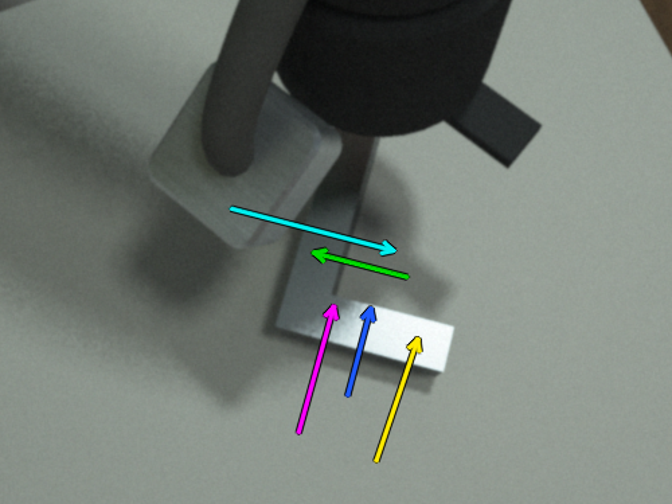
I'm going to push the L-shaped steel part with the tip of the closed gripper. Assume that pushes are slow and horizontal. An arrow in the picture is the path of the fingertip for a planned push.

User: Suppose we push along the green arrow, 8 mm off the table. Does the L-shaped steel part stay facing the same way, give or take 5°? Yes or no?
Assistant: Yes
